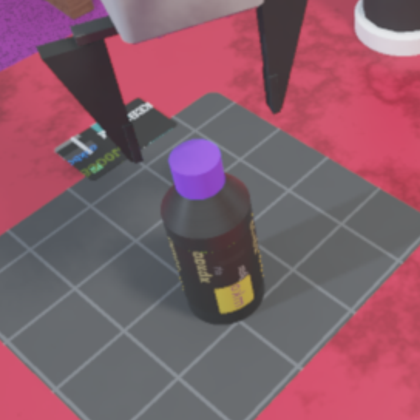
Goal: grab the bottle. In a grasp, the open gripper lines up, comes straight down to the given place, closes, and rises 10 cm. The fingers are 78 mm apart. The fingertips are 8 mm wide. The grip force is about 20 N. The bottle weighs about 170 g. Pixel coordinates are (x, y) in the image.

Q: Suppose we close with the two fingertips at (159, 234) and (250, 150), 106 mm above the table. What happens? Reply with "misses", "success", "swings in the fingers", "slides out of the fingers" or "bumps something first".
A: success
